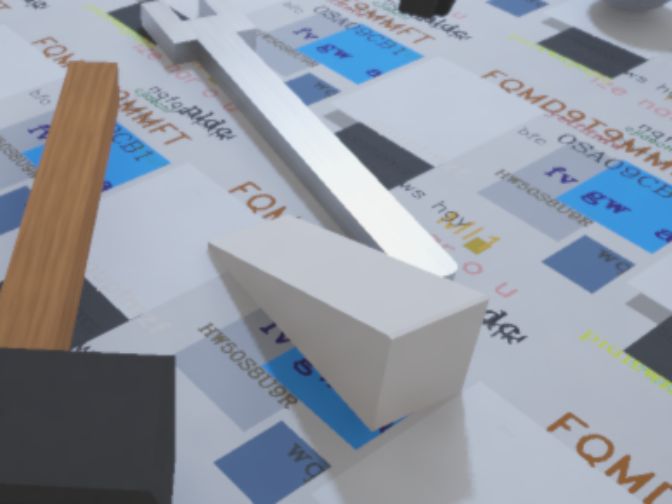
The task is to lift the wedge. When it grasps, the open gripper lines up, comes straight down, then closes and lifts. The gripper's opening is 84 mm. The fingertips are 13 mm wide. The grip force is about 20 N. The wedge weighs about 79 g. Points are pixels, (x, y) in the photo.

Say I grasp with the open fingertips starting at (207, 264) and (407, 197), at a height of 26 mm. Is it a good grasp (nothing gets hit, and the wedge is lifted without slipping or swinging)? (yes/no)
no
